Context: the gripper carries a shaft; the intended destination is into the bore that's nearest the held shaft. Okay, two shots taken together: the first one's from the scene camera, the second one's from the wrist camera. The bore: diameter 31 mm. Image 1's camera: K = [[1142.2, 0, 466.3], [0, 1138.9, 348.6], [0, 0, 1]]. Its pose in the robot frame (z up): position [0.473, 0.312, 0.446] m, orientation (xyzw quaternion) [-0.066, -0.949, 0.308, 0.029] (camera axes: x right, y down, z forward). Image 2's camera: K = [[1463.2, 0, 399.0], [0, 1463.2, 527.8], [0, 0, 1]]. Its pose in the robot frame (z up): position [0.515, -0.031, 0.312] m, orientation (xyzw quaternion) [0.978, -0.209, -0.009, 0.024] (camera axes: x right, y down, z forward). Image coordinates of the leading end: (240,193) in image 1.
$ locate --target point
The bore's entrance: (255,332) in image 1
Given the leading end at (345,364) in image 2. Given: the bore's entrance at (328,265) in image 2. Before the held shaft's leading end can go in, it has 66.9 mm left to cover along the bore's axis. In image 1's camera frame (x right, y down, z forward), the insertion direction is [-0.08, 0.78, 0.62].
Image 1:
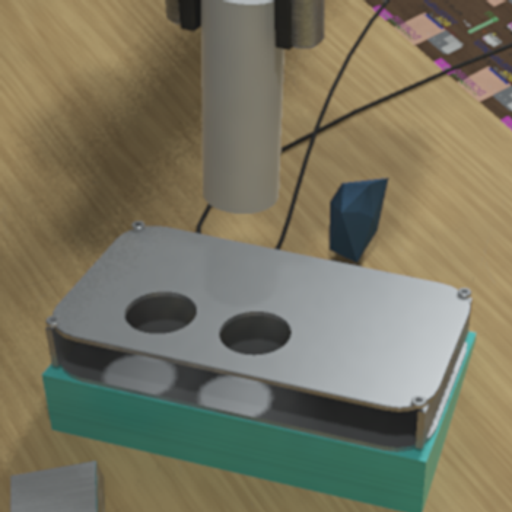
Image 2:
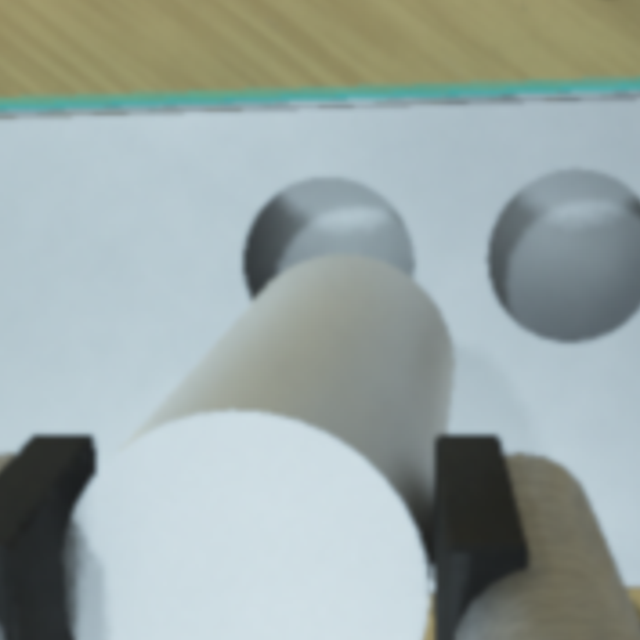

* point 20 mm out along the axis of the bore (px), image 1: (253,295)
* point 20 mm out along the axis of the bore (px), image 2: (323,282)
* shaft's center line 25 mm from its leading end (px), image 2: (325,408)
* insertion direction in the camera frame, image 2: [0.00, -0.32, 0.95]
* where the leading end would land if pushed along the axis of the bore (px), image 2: (358,286)
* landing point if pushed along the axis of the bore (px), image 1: (247,325)
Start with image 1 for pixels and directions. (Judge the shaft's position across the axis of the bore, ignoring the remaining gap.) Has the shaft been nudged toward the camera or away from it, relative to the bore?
Away from it
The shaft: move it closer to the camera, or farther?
Closer
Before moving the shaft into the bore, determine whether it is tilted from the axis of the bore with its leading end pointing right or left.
left
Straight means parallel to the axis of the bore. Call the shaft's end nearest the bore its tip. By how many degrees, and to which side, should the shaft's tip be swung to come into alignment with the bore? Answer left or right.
3 degrees, right
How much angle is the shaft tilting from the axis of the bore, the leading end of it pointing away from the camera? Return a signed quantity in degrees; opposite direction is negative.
+1
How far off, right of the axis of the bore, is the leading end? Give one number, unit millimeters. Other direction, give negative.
-3.2
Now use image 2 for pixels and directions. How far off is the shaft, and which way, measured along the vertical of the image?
3.8 mm toward the bottom
